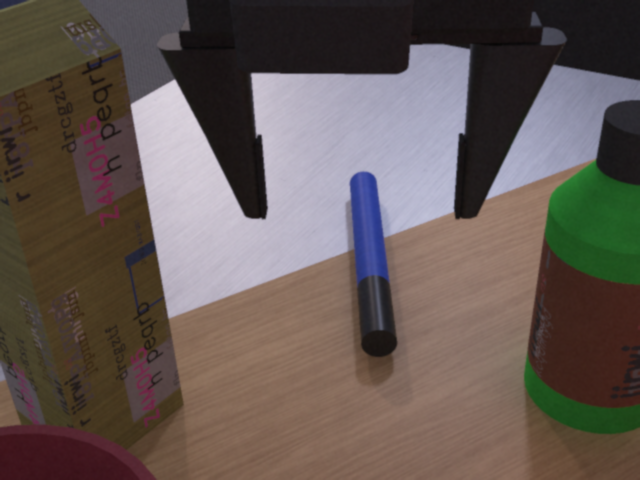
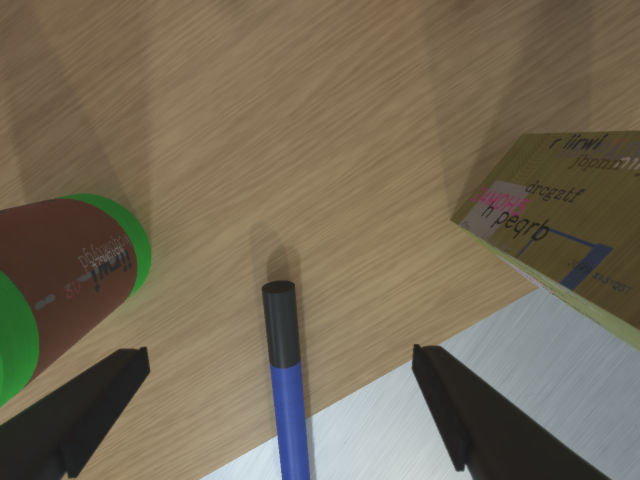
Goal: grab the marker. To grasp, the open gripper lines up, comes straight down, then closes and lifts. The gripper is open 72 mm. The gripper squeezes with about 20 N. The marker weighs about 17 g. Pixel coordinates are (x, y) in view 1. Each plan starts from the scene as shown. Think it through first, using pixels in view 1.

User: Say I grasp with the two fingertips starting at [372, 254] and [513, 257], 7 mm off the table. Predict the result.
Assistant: Way in: a finger hits the marker at [370, 245].
Answer: A finger hits the marker on the way in.

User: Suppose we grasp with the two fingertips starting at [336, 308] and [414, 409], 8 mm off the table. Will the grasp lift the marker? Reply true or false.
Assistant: Way in: clear.
The fingers overlap it by 8 mm from their tips.
They only catch its edge, so the first finger pushes it aside.
Answer: false

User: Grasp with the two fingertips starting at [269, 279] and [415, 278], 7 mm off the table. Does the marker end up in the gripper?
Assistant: Way in: clear.
The fingers overlap it by 9 mm from their tips.
Width at the pads: 16 mm
Once gripped, the pads press on it about 5° from head-on.
Weight: about 17 g
Center of mass: [370, 253], 21 mm horizontally from the middle of where it's gripped
The pads can hold that.
Answer: Yes

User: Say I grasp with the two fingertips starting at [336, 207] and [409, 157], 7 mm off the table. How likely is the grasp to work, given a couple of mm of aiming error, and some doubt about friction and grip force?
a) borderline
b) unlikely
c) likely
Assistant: Way in: clear.
The fingers overlap it by 9 mm from their tips.
They only catch its edge, so the first finger pushes it aside.
Answer: b

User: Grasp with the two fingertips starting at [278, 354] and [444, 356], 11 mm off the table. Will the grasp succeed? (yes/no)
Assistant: Way in: clear.
Between the pads: nothing. They close 6 mm to the side of it.
Answer: no

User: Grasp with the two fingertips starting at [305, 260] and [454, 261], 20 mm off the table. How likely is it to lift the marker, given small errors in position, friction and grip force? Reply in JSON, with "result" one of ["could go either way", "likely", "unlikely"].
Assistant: Way in: clear.
Between the pads: nothing. They close 4 mm short of it.
Answer: {"result": "unlikely"}
